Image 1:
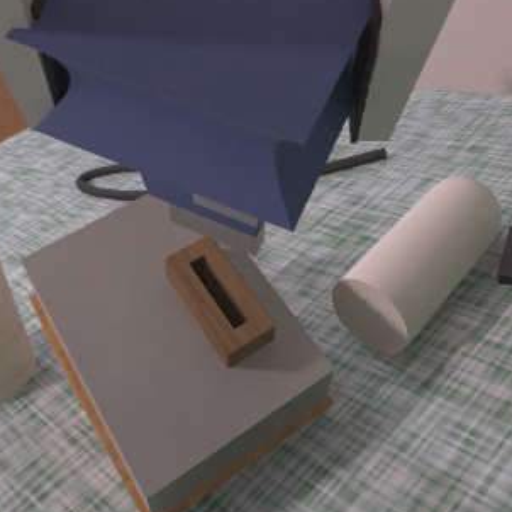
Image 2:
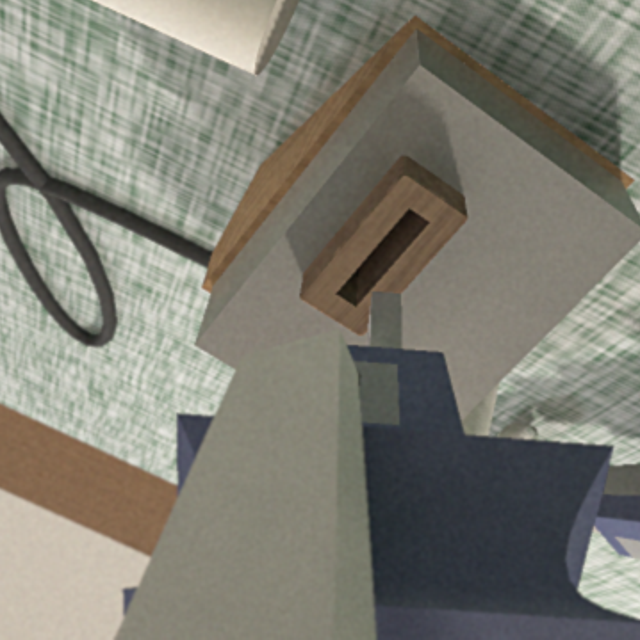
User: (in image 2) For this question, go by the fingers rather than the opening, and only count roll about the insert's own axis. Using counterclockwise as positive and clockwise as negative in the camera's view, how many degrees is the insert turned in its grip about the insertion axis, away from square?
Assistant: -23°
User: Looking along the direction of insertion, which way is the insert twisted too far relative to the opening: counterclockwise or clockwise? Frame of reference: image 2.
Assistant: counterclockwise
